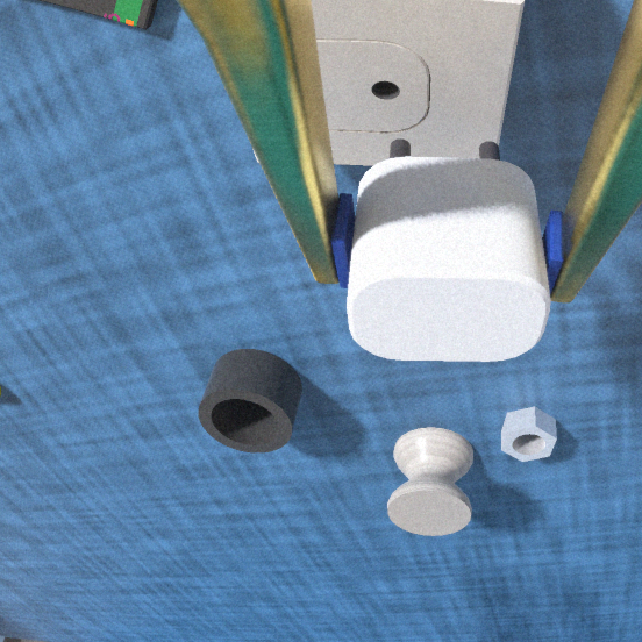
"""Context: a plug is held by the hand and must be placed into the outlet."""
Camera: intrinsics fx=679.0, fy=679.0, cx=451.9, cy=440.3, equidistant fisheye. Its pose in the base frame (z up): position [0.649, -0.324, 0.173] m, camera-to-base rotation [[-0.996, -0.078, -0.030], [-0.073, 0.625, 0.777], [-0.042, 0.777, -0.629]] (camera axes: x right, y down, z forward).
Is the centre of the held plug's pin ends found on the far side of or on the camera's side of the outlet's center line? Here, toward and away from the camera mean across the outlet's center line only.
Far side
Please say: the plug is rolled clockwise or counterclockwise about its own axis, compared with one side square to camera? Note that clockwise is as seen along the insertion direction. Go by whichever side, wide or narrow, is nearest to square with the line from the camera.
Clockwise
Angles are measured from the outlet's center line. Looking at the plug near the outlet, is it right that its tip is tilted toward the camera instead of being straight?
No
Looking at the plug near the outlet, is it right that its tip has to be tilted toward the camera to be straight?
Yes
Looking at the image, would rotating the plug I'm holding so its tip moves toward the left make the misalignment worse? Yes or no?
Yes
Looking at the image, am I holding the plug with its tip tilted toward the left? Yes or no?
Yes
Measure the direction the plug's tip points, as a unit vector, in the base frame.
[0.07, -0.19, -0.98]
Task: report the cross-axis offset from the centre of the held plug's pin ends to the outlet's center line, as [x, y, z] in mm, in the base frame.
[22.6, -9.1, 4.5]
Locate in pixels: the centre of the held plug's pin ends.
[444, 146]
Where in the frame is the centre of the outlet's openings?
[340, 88]
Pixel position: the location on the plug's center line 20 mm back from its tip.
[446, 206]
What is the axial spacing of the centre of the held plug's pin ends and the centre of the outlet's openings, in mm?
6.3
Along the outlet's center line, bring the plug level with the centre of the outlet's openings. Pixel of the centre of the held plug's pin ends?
[446, 124]
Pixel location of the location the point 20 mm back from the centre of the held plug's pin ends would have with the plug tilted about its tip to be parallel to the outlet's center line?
[437, 223]
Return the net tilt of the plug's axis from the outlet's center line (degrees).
16
